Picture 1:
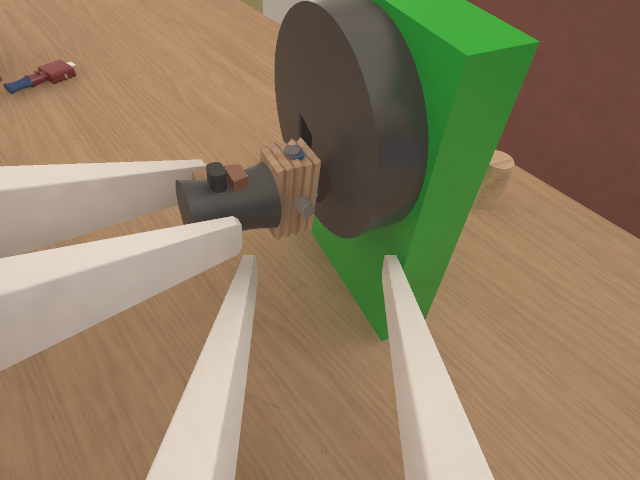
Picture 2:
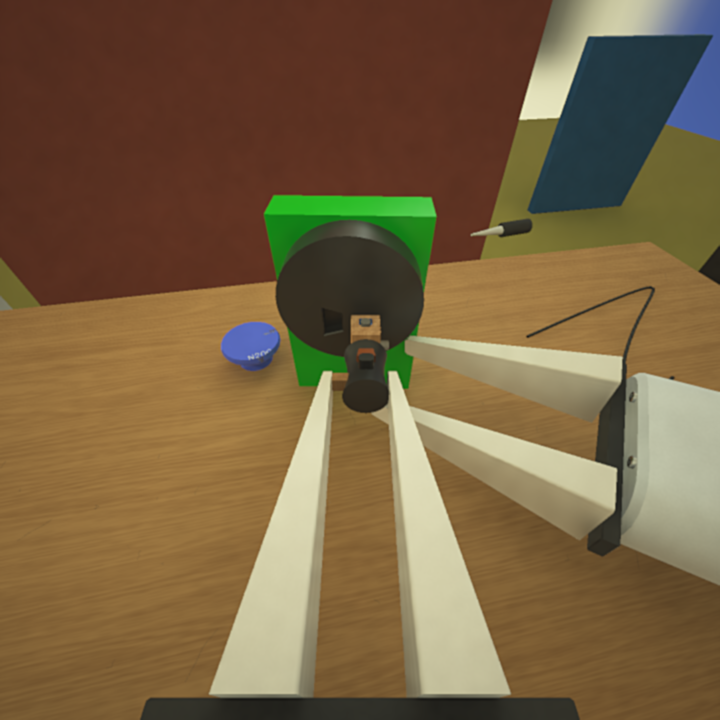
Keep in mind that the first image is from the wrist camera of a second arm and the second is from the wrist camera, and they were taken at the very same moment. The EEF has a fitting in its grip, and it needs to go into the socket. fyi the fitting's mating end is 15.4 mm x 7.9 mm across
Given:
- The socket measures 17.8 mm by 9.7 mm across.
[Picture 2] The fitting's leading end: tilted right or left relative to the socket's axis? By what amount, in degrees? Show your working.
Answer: Leading end at (365, 330)
30 mm back along its center line: (365, 369)
If it were straight, that would be at (363, 372)
The difference has a component of 1.8 px right
At about 2.12 px/mm, that's 1.8 / 2.12 = 0.8 mm
Its back end leans asin(0.8 / 30) = 2° that way, so its leading end points left
So: left, 2°
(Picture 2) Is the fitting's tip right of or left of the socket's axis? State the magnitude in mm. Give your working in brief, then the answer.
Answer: Leading end at (365, 330), socket at (332, 322)
Gap along the axis ≈ 0.7 mm
Pushed straight in, it lands at (365, 329)
Its miss has a component of 32.9 px right
Scale that way ≈ 1.88 px/mm
Offset = 32.9 / 1.88 = 17.5 mm
So: right, 17.5 mm
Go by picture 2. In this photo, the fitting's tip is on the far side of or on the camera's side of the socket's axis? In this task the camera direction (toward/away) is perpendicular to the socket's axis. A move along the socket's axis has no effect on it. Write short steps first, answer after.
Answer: Picture 2: leading end at (365, 330), socket at (332, 322)
Picture 1: leading end at (323, 181), socket at (304, 142)
Let g be the gap along the axis, d the offset away from picture 2's camera, and s the offset to the right in picture 2
s ≈ 17.5 mm
In picture 2 it looks 1.9 mm out along the axis: 0.65 g + 0.76 d - 0.06 s = 1.9
In picture 1 it looks -3.1 mm out along the axis: 0.93 g + 0.24 d - 0.26 s = -3.1
Solving: g = 0.7 mm, d = 3.3 mm
So: far side
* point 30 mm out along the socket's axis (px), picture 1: (223, 161)
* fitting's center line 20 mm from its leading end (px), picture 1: (269, 195)
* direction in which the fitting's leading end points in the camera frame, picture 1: [0.88, -0.27, 0.40]
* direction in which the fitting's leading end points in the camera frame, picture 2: [0.00, -0.68, 0.74]
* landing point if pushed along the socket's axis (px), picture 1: (325, 181)
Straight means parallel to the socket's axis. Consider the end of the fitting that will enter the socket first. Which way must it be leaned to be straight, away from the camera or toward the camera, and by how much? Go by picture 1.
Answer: Toward the camera, 4°
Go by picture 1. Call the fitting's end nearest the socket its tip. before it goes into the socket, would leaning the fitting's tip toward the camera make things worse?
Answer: no
